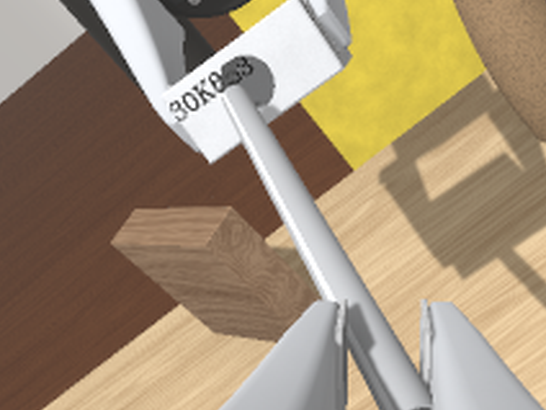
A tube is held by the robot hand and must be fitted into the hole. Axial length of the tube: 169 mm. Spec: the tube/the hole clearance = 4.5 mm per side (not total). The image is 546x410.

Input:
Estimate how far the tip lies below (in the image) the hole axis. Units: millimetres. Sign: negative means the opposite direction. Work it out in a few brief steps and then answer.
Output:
Tip at x=235, y=98, hole at x=247, y=84
Gap along the axis ≈ 12.6 mm
Pushed straight in, it lands at x=242, y=94
Its miss has a component of 10.9 px toward the bottom of the picture
Scale that way ≈ 3.29 px/mm
Offset = 10.9 / 3.29 = 3.3 mm
Answer: +3.3
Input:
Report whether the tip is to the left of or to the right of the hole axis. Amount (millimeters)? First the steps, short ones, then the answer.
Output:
Tip at x=235, y=98, hole at x=247, y=84
Gap along the axis ≈ 12.6 mm
Pushed straight in, it lands at x=242, y=94
Its miss has a component of 6.1 px to the left
Scale that way ≈ 3.15 px/mm
Offset = 6.1 / 3.15 = 1.9 mm
Answer: 1.9 mm left
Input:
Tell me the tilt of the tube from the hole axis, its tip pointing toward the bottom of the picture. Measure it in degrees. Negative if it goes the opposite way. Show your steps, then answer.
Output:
Tip at x=235, y=98
50 mm back along its center line: x=267, y=154
If it were straight, that would be at x=203, y=118
The difference has a component of 37.8 px toward the bottom of the picture
At about 4.02 px/mm, that's 37.8 / 4.02 = 9.4 mm
Its tail end leans asin(9.4 / 50) = 11° that way, so its tip points toward the top of the picture
Answer: -11
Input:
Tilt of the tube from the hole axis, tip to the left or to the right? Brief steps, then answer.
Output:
Tip at x=235, y=98
50 mm back along its center line: x=267, y=154
If it were straight, that would be at x=203, y=118
The difference has a component of 59.1 px to the right
At about 3.94 px/mm, that's 59.1 / 3.94 = 15.0 mm
Its tail end leans asin(15.0 / 50) = 17° that way, so its tip points to the left
Answer: Left
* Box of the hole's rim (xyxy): [220, 55, 274, 112]
